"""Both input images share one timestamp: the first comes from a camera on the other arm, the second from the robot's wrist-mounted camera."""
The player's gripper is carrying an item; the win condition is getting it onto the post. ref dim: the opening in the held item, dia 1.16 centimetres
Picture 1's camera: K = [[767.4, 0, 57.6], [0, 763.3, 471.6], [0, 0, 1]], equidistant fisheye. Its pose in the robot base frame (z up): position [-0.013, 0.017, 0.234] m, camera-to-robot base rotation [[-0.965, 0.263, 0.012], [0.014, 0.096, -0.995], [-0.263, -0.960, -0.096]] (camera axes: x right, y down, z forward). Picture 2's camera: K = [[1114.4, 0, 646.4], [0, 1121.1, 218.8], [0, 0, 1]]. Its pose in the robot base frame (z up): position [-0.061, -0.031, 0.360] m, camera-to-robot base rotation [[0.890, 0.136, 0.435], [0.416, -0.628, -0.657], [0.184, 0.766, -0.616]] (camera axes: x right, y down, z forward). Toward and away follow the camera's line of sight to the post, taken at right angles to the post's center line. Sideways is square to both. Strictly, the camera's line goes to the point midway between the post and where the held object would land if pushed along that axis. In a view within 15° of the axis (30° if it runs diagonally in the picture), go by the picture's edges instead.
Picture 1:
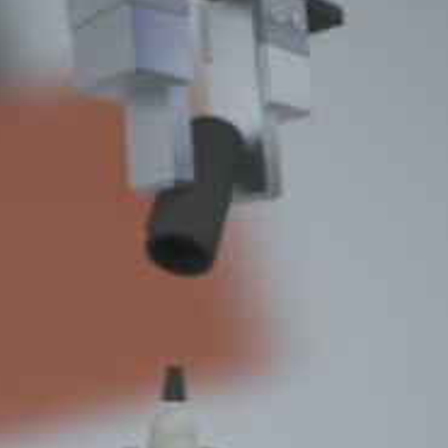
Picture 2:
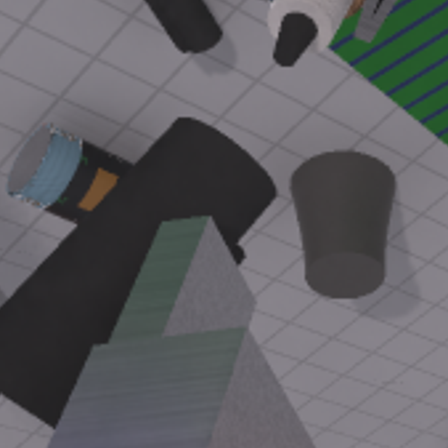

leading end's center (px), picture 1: (178, 255)
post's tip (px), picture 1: (174, 366)
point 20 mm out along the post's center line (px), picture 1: (175, 272)
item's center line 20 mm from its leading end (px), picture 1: (198, 188)
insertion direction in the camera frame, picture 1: [-0.01, 1.00, 0.10]
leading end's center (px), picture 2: (228, 157)
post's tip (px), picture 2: (284, 58)
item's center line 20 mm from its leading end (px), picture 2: (118, 280)
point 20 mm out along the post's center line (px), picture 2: (238, 150)
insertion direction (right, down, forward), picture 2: [0.07, -0.70, 0.71]
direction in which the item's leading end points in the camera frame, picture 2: [0.50, -0.76, 0.43]
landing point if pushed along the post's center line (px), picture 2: (283, 48)
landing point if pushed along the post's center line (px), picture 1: (178, 365)
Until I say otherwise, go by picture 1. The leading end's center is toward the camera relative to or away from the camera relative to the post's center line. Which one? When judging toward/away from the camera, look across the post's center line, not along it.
toward
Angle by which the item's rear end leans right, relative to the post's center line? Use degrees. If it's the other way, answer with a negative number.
13
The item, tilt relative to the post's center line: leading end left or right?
left
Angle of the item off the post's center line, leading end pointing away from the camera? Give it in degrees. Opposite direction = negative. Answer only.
-27
